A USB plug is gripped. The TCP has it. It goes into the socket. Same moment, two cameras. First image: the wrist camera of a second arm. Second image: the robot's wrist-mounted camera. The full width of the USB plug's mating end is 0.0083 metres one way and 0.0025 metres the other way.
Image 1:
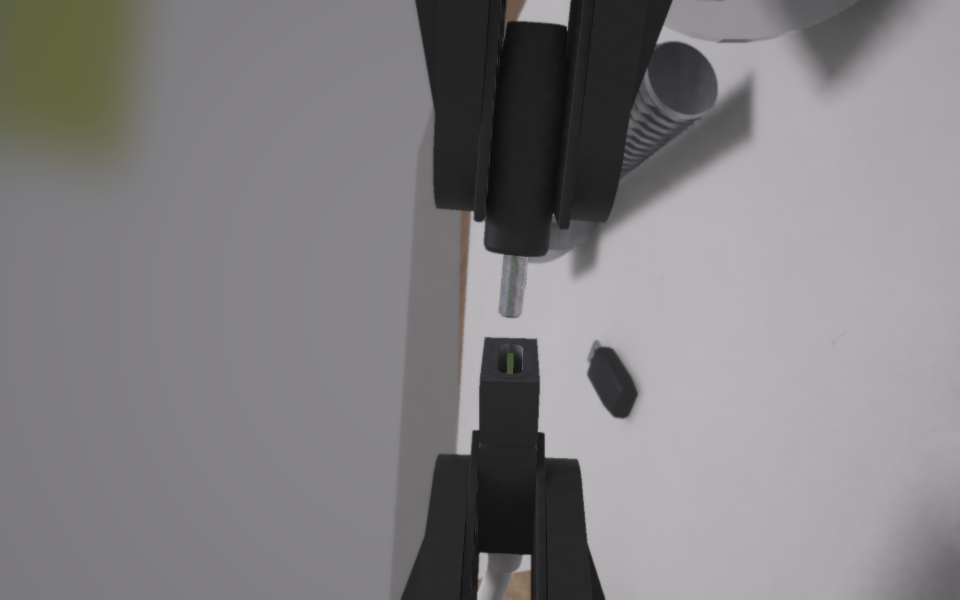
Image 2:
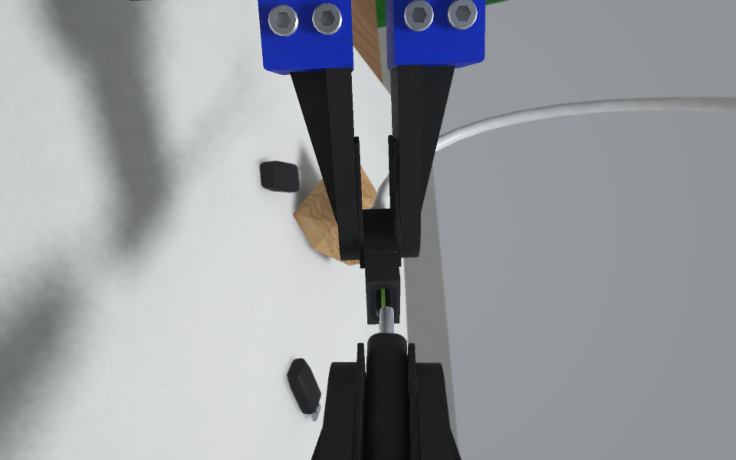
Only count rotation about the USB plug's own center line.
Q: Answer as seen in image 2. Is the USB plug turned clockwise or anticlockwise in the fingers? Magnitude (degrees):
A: clockwise, 3 degrees
